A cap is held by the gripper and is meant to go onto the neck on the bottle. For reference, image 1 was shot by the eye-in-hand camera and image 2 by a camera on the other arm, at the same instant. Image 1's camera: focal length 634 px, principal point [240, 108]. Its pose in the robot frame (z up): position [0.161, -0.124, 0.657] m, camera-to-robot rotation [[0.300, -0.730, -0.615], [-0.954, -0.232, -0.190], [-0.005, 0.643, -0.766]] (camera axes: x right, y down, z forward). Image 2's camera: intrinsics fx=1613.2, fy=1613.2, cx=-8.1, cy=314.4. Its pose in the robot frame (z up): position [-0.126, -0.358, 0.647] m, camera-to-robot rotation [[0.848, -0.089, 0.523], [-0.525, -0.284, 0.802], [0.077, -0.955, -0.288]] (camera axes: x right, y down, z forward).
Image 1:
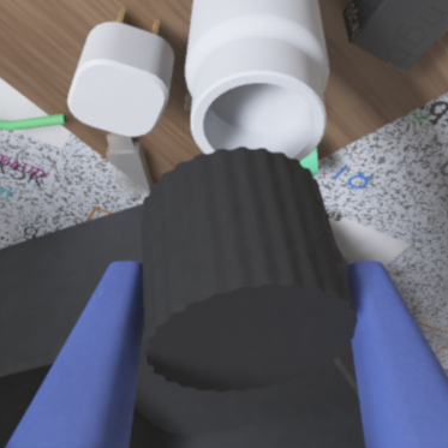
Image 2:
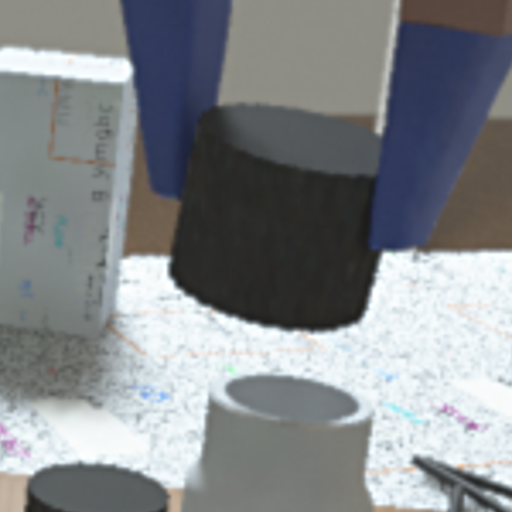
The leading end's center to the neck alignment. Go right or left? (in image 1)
right
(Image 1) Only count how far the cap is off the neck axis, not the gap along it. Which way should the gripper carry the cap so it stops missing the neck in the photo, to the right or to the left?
It should carry it to the right.
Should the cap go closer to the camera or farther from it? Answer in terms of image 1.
Closer
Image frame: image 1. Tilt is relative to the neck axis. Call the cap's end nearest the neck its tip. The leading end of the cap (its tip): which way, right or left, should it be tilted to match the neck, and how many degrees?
Right, 8°
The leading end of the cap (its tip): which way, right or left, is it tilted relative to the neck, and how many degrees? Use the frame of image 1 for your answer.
Left, 8°
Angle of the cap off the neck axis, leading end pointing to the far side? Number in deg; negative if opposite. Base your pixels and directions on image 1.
-3
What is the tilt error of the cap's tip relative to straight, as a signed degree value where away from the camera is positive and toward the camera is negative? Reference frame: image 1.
-3°
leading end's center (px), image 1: [232, 209]
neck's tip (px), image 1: [258, 126]
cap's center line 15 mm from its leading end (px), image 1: [242, 273]
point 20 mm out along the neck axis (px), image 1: [260, 194]
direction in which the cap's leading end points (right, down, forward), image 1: [-0.14, -0.67, 0.73]
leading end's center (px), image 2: [266, 288]
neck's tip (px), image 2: [291, 396]
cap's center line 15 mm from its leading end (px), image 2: [285, 210]
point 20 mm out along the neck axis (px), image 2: [306, 291]
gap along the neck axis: 20 mm
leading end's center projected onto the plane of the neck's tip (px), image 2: [252, 393]
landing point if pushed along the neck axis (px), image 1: [233, 141]
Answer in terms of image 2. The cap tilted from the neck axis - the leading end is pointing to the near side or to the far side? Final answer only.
far side
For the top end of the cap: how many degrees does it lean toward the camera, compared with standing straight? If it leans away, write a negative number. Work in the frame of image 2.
+6°
